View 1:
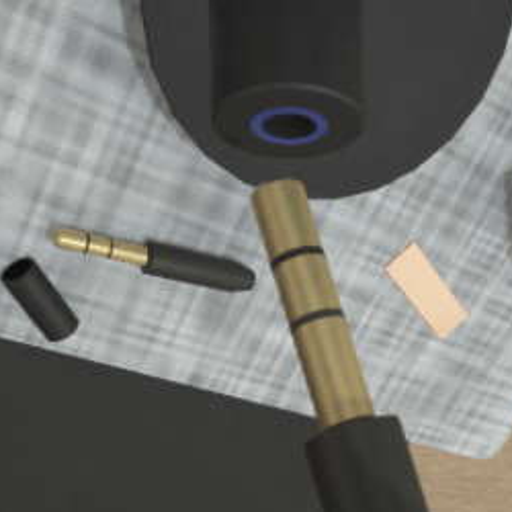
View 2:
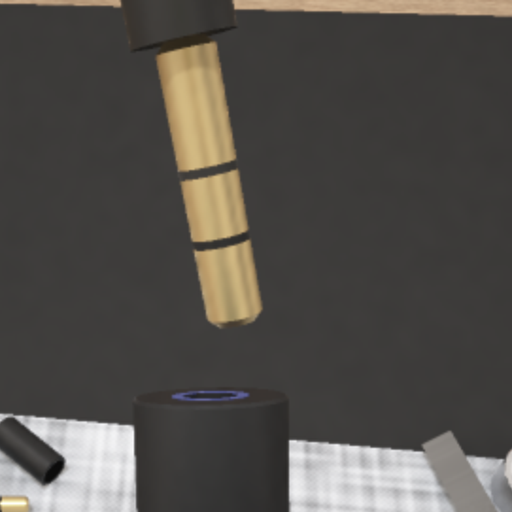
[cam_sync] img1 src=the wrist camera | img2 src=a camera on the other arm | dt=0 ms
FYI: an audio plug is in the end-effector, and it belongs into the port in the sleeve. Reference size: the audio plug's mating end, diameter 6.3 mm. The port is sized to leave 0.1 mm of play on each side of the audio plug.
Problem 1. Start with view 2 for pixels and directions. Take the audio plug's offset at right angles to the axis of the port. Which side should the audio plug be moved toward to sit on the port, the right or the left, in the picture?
left
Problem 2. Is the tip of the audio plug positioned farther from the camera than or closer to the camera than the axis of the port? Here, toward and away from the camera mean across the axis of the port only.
Closer
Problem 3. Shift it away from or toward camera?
Away
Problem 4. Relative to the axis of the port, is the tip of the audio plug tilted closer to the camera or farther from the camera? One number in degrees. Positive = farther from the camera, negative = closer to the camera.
11.8
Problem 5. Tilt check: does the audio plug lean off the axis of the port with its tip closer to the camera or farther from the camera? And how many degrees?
Farther, 11.8°
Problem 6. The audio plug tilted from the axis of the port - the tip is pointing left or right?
Right
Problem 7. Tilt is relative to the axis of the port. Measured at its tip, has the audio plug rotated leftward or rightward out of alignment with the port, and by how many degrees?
Rightward, 9.6°
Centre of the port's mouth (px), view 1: (289, 126)
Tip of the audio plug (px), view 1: (274, 186)
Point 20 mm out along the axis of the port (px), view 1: (294, 291)
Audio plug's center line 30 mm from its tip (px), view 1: (351, 432)
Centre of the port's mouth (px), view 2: (210, 395)
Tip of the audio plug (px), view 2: (236, 321)
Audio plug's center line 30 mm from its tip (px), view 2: (183, 39)
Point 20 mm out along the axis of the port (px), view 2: (206, 219)
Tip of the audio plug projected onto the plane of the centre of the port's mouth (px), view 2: (237, 396)
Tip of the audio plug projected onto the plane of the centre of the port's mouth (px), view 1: (272, 115)
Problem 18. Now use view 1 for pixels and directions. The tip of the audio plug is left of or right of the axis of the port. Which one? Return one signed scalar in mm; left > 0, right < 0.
1.9
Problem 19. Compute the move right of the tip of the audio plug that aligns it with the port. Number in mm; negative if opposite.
1.9
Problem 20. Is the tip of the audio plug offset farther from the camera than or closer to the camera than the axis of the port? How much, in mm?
Closer, 2.6 mm
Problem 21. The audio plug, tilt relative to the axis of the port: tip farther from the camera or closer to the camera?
Farther
